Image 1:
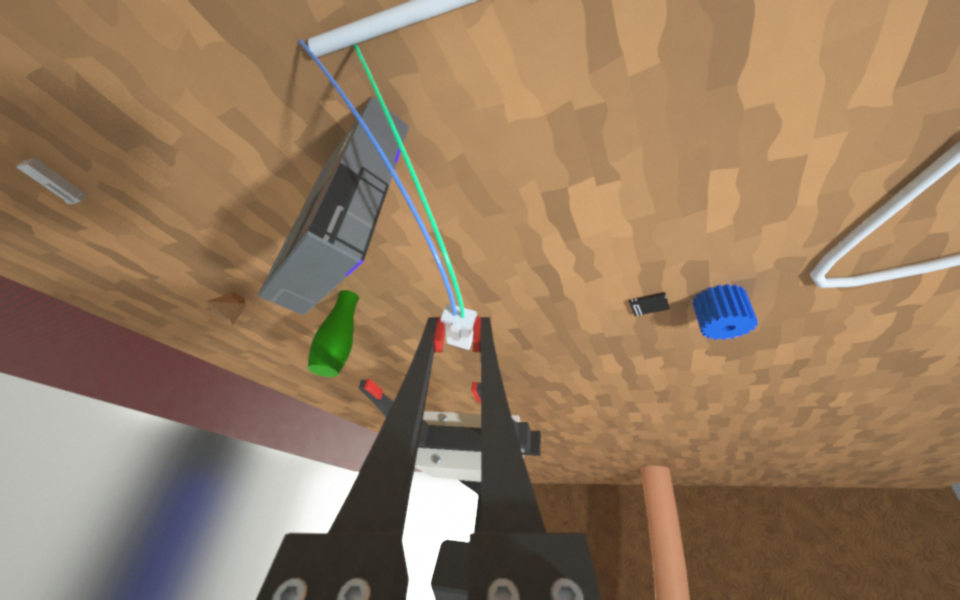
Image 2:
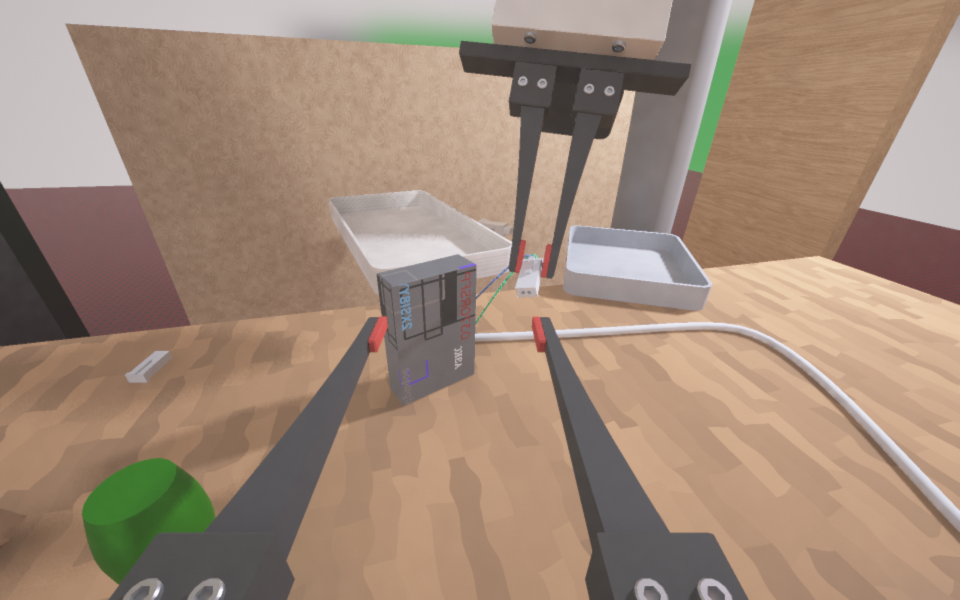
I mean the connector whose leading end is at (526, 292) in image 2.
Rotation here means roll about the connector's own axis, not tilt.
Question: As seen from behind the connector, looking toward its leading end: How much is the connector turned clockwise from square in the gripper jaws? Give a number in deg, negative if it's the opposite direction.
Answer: 16.6
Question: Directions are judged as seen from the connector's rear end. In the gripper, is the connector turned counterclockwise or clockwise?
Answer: clockwise
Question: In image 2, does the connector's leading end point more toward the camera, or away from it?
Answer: toward
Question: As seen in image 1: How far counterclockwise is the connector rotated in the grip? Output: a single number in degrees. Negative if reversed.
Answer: -16.6
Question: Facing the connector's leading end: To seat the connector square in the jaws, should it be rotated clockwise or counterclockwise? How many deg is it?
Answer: clockwise, 16.6 degrees
